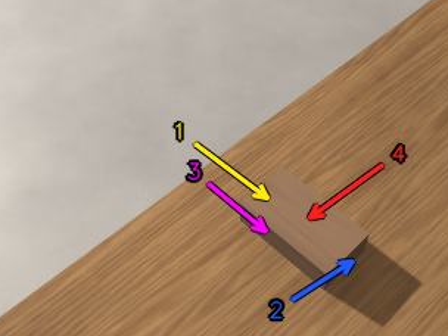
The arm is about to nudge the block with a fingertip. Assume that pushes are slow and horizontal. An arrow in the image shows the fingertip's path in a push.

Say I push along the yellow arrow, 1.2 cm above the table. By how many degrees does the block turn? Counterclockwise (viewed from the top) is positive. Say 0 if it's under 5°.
0
